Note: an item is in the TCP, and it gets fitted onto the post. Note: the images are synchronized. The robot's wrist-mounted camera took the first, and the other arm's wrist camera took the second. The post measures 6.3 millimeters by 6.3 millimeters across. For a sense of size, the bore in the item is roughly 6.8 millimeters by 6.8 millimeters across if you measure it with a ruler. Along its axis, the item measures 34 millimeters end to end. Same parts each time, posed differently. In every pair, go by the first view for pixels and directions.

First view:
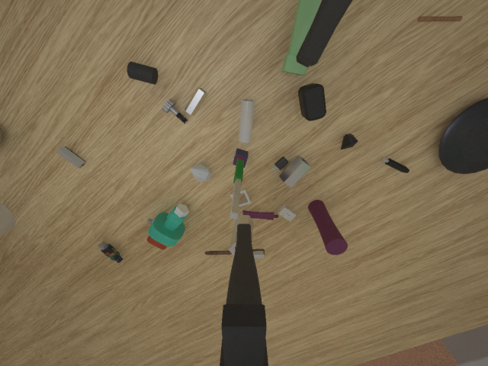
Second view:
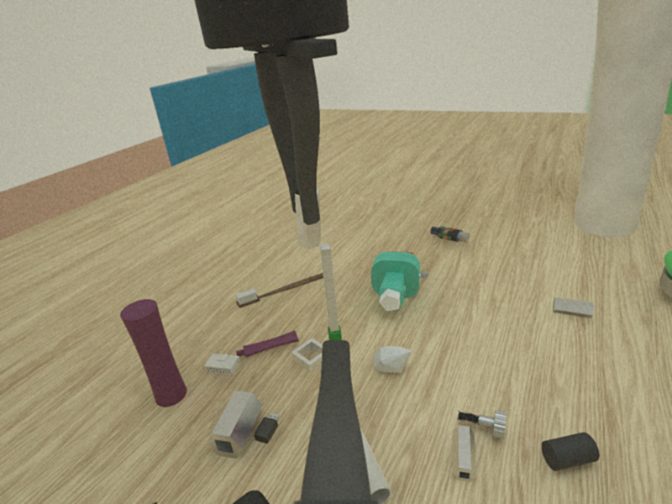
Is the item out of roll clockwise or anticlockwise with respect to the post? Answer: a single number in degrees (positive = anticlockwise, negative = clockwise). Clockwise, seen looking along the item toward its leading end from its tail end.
17
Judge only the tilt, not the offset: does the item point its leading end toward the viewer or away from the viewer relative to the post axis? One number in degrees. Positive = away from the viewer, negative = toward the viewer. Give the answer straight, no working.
1
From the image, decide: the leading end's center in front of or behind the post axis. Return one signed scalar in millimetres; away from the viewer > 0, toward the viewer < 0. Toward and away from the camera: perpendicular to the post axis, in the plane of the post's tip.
2.3
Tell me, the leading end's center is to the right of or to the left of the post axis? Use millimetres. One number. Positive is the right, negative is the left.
9.4
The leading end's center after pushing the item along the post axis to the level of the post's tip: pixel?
[244, 219]
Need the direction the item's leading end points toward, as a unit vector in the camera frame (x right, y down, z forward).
[0.10, -0.43, 0.90]

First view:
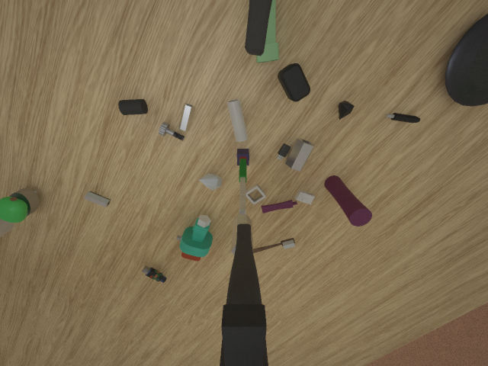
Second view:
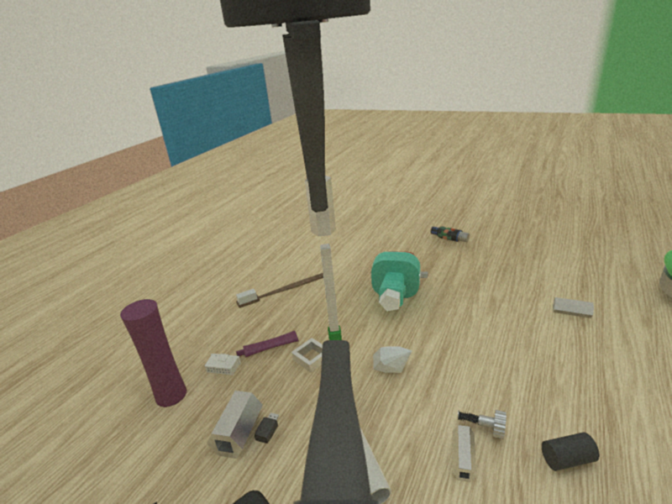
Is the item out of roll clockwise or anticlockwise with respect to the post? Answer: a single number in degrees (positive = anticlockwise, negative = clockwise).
0
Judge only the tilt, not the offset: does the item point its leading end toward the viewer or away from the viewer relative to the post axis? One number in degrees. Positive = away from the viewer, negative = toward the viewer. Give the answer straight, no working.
0
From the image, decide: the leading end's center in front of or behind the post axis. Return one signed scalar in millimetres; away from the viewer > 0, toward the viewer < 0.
0.0
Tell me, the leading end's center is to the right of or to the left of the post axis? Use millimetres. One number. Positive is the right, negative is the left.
0.0
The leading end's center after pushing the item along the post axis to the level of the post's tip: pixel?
[242, 213]
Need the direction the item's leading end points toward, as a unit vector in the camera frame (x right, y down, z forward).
[0.00, -0.46, 0.89]

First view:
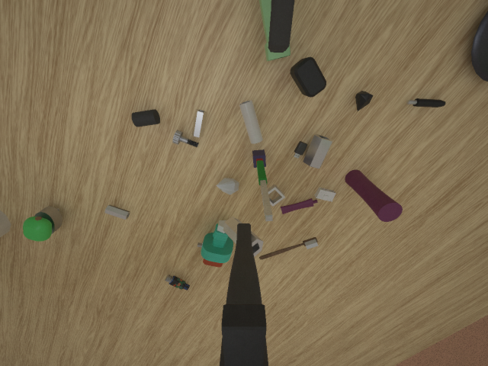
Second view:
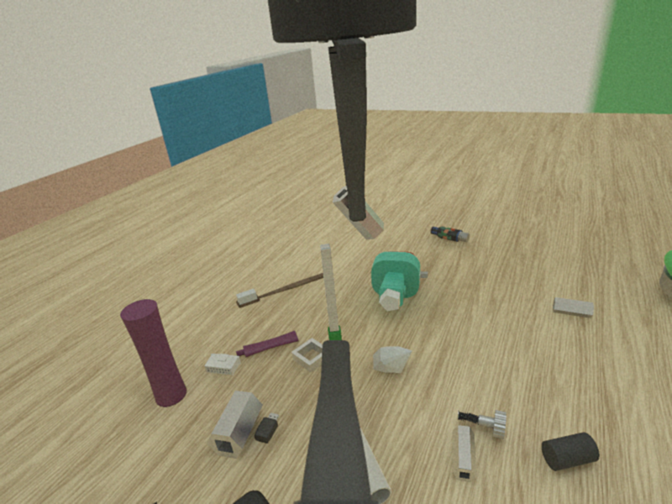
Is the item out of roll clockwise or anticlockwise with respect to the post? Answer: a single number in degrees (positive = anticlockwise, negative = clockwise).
13
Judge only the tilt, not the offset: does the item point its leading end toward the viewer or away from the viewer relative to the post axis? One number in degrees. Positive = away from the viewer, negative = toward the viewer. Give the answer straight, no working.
2
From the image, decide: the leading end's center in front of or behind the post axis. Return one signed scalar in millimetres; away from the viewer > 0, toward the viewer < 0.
0.3
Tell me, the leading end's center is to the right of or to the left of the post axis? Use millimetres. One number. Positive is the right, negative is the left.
-32.6
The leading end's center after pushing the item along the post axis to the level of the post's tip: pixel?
[231, 220]
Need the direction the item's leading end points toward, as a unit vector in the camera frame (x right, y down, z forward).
[-0.56, -0.34, 0.76]

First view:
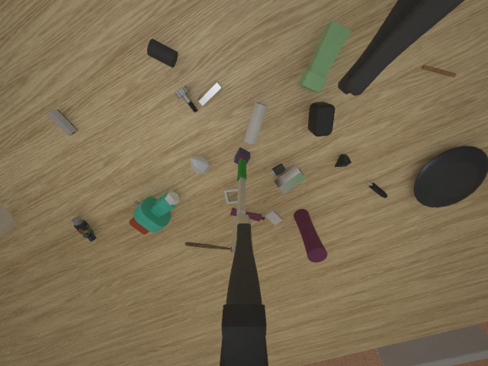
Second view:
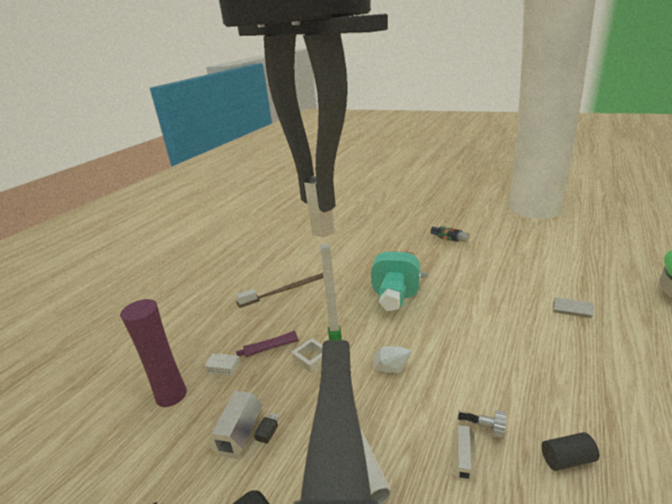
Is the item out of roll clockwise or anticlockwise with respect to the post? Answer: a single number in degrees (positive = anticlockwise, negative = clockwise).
19
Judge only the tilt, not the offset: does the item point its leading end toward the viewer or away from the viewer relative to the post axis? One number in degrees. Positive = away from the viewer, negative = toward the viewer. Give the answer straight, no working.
-1
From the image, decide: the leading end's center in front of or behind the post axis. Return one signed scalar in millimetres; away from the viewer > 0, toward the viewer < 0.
-1.2
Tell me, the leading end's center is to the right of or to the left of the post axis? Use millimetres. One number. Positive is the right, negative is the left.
0.7
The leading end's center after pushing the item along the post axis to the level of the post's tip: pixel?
[242, 212]
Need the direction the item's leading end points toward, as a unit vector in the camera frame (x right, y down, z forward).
[-0.02, -0.47, 0.88]

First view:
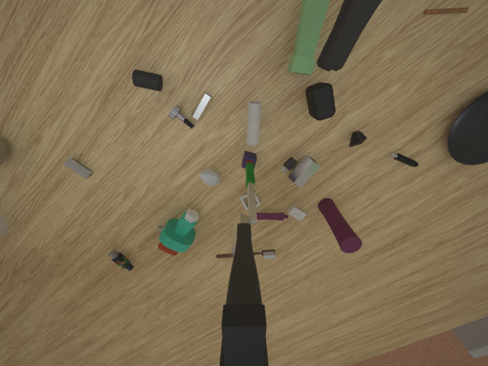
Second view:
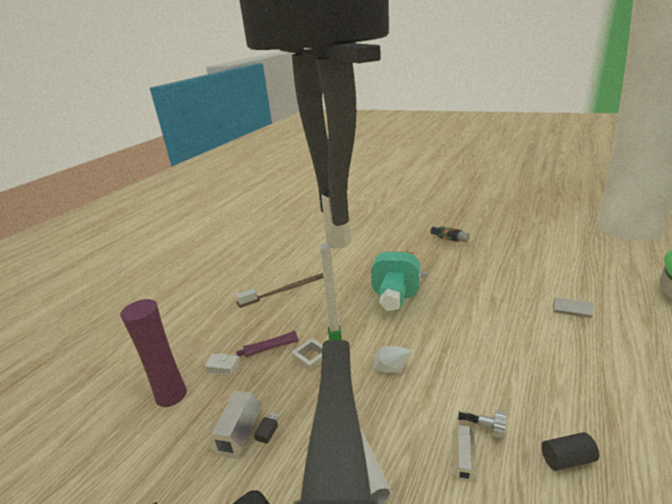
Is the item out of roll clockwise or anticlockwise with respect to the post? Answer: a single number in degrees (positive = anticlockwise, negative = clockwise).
-5
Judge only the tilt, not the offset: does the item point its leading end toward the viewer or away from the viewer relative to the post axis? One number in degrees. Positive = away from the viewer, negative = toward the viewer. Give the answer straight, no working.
0
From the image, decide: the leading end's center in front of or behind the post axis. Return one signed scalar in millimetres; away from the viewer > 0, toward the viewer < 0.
-1.9
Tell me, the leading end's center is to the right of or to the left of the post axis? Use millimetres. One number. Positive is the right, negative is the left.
-8.8
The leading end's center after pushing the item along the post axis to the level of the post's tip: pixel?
[242, 220]
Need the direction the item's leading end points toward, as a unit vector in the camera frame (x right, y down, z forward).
[0.00, -0.46, 0.89]
